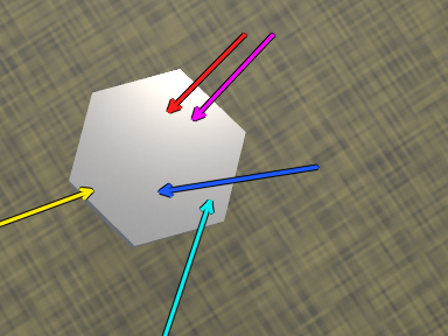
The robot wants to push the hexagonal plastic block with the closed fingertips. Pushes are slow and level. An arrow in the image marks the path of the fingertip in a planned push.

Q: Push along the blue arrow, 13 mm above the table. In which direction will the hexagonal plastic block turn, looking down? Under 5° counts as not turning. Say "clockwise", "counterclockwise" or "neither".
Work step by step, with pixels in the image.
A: The push goes from (316, 167) to (161, 191).
In the image, it goes mostly left.
The center of mass is at (153, 164).
The push's line passes below the center of mass.
Pushing left, below the center of mass, turns it clockwise.
Answer: clockwise
